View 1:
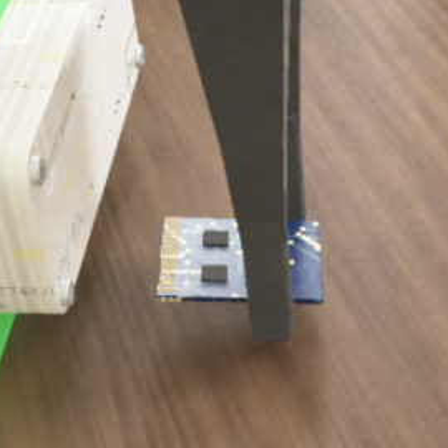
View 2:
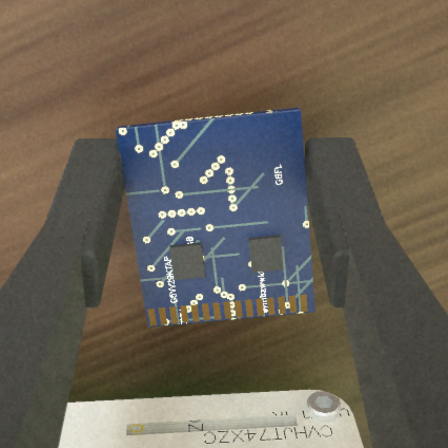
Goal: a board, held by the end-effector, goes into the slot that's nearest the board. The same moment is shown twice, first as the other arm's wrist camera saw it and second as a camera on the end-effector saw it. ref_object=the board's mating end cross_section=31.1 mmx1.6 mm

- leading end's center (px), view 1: [160, 257]
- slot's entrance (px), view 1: [80, 224]
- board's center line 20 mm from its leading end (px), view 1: [243, 259]
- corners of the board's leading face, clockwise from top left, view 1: [163, 217], [163, 222], [157, 300], [156, 295]
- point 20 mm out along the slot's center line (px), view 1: [160, 224]
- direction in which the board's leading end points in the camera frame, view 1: [-1.00, -0.03, -0.03]
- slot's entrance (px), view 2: [212, 424]
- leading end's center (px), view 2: [231, 317]
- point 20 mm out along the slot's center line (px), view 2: [211, 342]
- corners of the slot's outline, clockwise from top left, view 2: [126, 424], [295, 414], [297, 425], [126, 435]
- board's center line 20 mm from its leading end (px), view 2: [219, 220]
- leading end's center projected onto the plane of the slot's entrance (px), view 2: [230, 396]
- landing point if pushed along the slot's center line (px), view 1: [81, 257]
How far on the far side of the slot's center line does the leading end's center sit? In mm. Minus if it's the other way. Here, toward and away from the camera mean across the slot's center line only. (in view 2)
7.3
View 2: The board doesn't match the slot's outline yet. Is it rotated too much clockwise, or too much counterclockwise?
It's rotated too much clockwise.
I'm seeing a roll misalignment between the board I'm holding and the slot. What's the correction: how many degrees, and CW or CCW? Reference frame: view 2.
4° CCW
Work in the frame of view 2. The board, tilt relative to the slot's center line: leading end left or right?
right
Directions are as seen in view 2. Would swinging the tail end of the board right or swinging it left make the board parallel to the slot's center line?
right
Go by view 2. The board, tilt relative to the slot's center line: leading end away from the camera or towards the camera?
towards
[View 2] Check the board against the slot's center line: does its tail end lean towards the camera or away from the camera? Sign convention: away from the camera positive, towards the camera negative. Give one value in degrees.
7
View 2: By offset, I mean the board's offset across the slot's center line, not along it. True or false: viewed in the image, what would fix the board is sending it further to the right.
False
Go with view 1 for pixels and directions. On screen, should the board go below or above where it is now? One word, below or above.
above
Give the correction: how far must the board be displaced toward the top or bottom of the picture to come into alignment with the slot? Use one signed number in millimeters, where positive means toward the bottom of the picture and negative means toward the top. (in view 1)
-8.0 mm
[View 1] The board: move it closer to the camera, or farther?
Closer
